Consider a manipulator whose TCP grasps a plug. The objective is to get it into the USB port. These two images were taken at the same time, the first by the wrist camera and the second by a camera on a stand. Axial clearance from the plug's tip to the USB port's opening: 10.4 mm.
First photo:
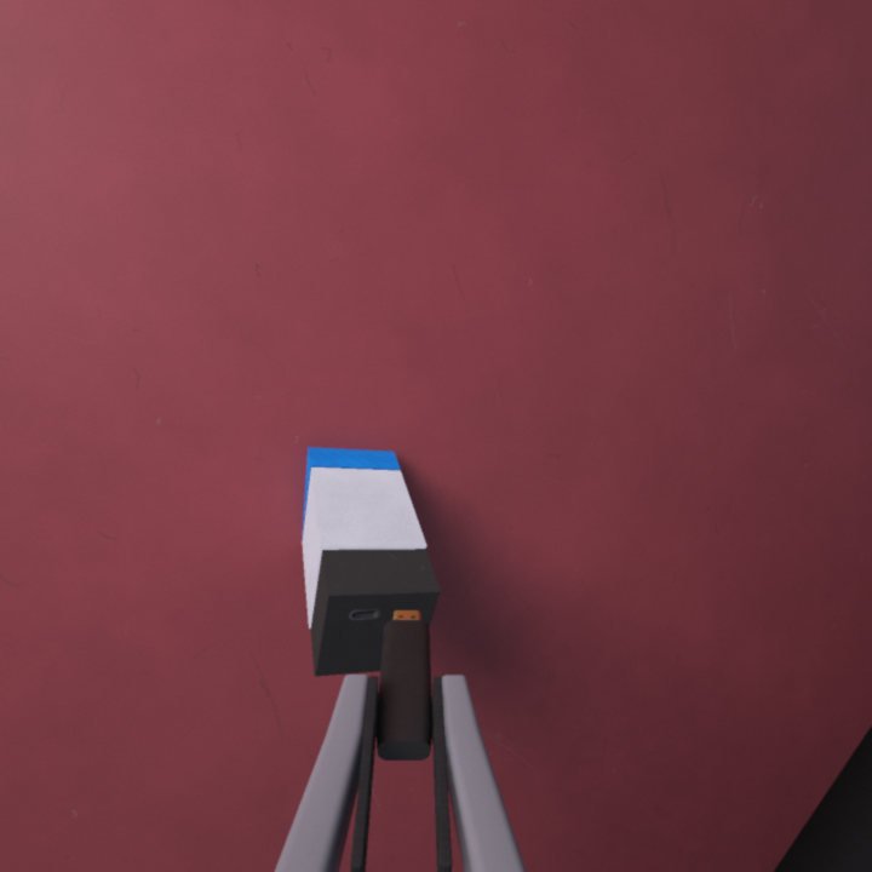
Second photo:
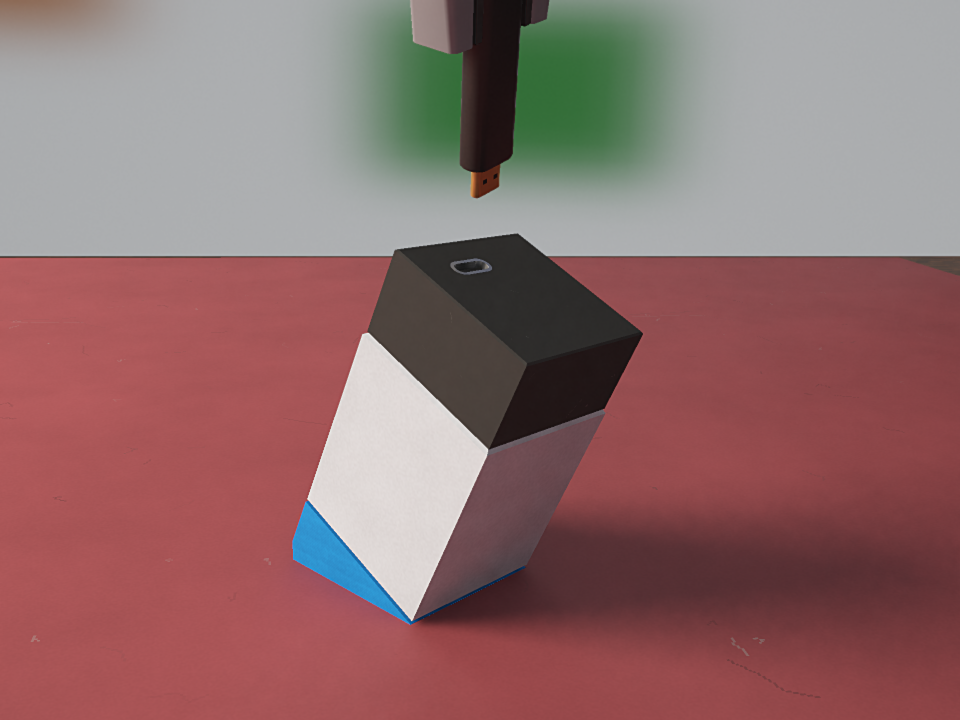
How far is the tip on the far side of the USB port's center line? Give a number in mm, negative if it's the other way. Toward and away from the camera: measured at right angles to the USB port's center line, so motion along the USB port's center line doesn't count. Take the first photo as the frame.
-7.7

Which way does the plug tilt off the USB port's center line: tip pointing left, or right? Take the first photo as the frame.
Right

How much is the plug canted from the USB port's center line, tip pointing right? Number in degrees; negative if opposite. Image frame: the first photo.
11

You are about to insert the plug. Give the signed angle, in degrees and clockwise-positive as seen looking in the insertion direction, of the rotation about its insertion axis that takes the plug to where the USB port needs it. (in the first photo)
+9°

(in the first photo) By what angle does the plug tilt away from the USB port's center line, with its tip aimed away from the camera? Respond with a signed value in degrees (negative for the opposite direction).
14

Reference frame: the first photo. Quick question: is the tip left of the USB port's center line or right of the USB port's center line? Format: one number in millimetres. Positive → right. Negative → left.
12.9

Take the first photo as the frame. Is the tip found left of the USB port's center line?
No
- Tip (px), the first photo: (407, 613)
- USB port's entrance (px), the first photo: (365, 614)
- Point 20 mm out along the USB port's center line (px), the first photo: (374, 666)
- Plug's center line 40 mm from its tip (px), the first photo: (404, 719)
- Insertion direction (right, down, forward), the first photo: [-0.24, -0.52, 0.82]
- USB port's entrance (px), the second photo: (471, 266)
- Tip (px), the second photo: (484, 191)
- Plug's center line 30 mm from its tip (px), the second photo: (491, 51)
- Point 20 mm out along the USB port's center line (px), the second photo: (504, 180)
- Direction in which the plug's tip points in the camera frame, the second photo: [-0.04, 0.80, 0.60]
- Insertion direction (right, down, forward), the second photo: [-0.33, 0.79, 0.52]
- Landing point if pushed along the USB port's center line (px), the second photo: (469, 233)
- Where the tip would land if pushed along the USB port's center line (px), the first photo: (400, 588)

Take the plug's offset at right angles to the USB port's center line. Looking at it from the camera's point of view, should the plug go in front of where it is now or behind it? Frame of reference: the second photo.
front

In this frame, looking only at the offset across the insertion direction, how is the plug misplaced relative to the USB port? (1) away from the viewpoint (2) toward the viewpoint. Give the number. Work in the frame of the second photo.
1
